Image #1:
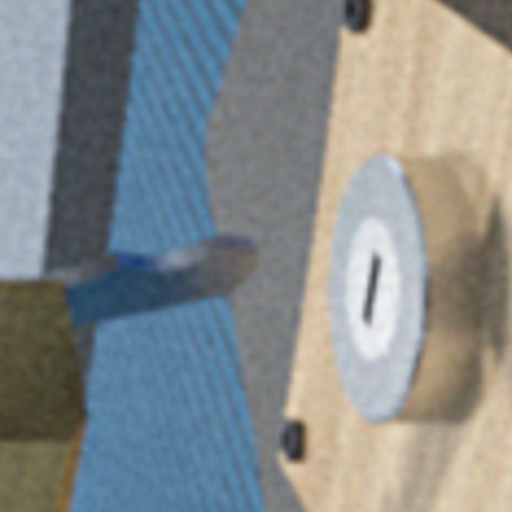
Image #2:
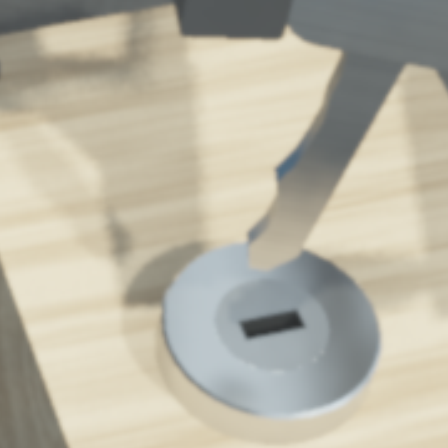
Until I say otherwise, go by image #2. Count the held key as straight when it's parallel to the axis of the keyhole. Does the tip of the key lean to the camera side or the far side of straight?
It leans to the camera side, by 8°.
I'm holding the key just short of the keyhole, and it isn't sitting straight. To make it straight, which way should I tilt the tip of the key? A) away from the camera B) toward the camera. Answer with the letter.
A
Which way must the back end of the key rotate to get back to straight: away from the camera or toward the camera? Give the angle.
Toward the camera, 8°
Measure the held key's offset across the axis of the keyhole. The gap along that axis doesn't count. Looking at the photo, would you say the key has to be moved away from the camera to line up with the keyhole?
Yes
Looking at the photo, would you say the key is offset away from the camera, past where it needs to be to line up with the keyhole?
No
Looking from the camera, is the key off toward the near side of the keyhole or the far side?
Near side
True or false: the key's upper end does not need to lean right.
true
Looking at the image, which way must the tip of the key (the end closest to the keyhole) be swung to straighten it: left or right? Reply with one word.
right
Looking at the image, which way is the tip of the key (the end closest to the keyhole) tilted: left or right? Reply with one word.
left
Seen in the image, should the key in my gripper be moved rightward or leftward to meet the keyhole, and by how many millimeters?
Rightward, 3.2 mm
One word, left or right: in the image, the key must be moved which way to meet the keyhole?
right
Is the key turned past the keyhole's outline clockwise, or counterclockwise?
clockwise
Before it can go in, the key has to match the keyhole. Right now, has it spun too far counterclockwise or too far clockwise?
clockwise
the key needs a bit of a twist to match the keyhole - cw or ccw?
ccw
